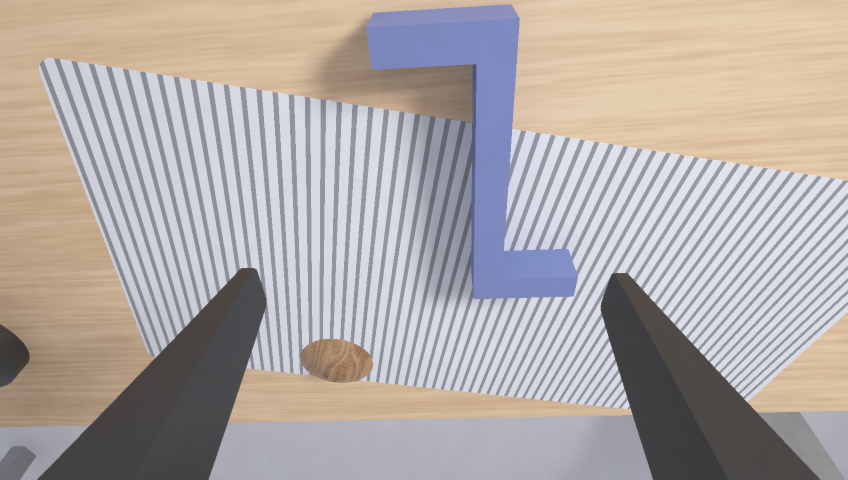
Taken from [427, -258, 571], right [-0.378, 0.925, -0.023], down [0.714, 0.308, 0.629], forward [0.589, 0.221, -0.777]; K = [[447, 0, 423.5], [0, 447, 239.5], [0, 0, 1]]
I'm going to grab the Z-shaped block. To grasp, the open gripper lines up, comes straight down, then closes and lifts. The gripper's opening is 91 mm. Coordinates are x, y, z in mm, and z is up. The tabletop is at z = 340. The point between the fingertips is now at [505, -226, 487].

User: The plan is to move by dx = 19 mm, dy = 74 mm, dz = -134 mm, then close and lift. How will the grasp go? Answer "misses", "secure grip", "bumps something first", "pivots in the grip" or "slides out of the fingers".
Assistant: secure grip

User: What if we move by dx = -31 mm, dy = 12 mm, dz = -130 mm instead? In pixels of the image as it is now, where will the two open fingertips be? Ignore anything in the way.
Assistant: [386, 46] and [586, 46]

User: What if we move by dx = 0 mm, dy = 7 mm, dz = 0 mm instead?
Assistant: [289, 292] and [628, 297]

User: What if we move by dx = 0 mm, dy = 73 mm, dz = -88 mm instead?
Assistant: [481, 193] and [683, 195]

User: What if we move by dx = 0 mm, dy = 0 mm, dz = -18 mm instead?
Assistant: [280, 241] and [587, 245]
